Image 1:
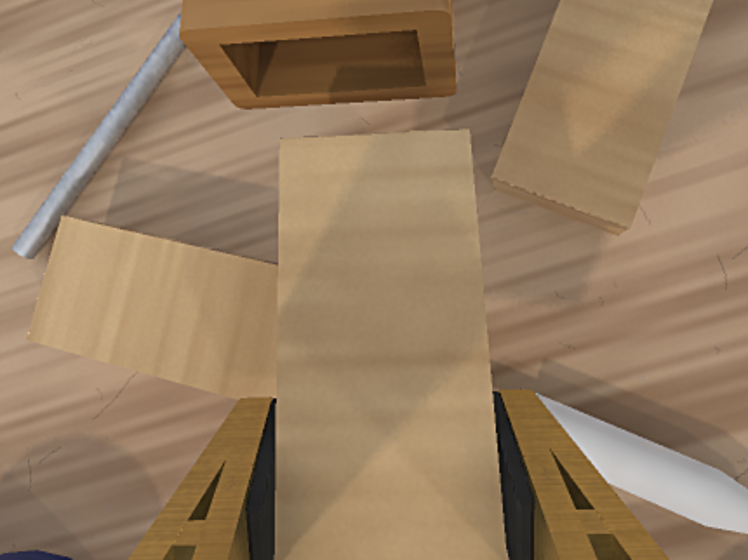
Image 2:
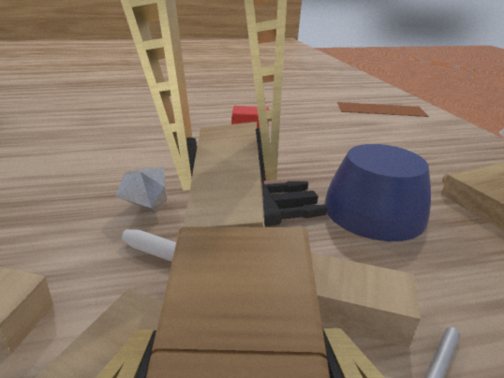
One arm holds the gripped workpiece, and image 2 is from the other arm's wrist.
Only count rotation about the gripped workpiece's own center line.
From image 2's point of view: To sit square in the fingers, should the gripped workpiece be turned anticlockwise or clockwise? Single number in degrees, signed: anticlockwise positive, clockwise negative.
+2
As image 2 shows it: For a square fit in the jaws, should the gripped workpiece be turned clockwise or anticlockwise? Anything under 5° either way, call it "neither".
neither
